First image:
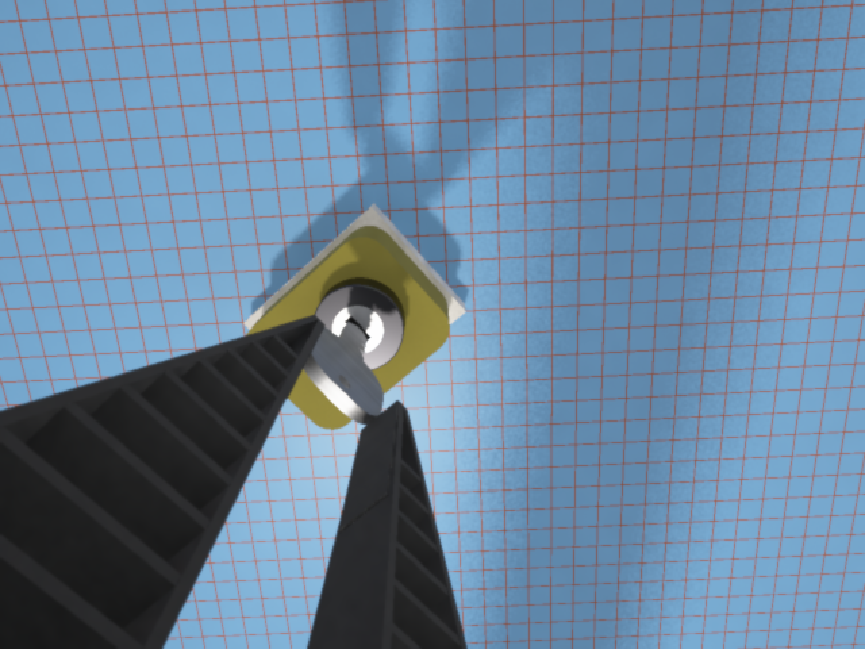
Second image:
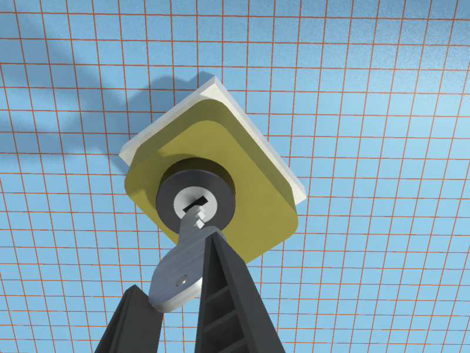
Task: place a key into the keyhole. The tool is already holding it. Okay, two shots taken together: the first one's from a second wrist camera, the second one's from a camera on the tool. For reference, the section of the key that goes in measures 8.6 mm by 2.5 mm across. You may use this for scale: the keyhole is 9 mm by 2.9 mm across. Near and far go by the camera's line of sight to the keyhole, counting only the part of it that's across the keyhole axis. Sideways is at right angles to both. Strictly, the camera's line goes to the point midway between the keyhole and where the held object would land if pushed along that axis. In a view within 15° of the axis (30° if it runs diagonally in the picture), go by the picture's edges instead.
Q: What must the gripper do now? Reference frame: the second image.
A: It's lined up and straight, so guide it straight in.
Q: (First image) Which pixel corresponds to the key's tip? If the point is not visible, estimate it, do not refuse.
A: (356,332)
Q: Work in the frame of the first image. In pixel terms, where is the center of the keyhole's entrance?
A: (358,329)
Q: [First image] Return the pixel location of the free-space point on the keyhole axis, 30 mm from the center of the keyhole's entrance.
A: (344,367)
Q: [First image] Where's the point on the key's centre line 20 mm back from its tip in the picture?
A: (348,357)
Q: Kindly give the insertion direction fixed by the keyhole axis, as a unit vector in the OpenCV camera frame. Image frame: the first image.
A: [0.00, -0.30, 0.95]
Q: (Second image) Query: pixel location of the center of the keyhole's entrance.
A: (195,205)
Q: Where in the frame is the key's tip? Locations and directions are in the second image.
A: (194,209)
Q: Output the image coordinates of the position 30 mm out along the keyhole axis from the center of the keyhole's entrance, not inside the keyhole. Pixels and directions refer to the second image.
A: (188,259)
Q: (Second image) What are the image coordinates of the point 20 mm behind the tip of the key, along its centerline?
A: (190,244)
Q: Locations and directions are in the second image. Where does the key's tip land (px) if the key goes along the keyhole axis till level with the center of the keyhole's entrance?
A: (195,205)
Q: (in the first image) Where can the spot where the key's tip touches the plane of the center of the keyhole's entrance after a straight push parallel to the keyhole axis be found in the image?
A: (357,329)
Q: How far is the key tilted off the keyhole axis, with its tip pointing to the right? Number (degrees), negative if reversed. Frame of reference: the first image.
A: 0
